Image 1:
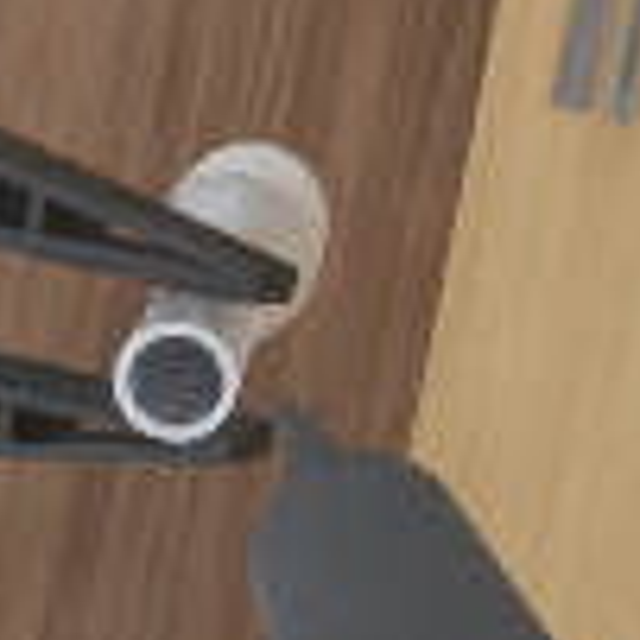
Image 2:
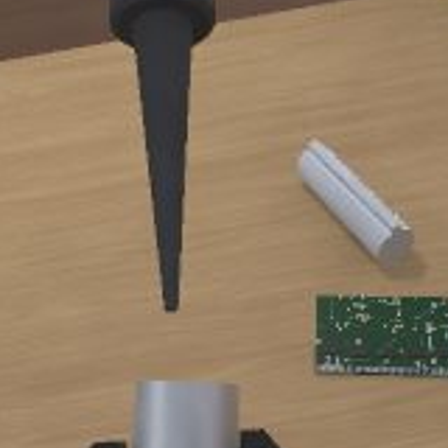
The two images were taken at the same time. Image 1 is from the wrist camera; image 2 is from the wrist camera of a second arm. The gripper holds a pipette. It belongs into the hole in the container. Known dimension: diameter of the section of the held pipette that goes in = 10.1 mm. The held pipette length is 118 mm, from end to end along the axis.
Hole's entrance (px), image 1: (175, 381)
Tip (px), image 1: (286, 405)
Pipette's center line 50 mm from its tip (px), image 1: (361, 559)
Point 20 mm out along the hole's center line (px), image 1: (151, 434)
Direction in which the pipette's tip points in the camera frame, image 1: [-0.20, -0.13, 0.97]
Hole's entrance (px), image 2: (186, 383)
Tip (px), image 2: (171, 310)
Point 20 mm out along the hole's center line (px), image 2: (190, 230)
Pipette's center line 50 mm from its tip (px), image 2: (162, 21)
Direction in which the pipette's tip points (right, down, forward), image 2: [0.03, 0.92, -0.38]
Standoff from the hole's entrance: 10.8 mm
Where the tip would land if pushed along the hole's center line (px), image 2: (169, 385)
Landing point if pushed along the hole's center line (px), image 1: (293, 378)
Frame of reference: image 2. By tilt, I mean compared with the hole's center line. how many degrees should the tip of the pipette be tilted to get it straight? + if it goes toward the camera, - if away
-10°
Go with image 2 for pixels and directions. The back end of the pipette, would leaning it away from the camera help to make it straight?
No
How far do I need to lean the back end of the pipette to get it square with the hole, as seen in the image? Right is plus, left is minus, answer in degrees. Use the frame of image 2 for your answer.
3°
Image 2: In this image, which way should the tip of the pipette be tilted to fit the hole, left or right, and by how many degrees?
Left, 3 degrees
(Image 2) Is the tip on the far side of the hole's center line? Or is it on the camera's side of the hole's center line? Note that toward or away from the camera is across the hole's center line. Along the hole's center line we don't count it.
Far side
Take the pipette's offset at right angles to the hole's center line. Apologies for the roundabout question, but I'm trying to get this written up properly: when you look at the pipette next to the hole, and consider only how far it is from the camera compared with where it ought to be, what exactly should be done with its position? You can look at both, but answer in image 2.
Move it closer to the camera
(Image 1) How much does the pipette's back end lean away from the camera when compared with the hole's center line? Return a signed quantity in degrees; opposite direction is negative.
-5
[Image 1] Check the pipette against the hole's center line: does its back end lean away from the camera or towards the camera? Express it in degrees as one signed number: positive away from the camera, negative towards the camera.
-5
